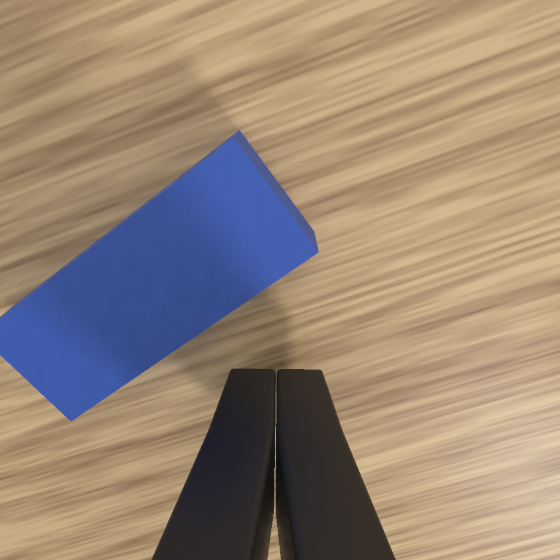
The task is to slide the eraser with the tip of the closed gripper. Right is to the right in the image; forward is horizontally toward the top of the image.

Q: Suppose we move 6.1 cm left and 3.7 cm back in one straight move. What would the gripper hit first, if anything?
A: Nothing

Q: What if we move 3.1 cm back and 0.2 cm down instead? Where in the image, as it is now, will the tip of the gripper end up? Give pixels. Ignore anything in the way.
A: (276, 517)
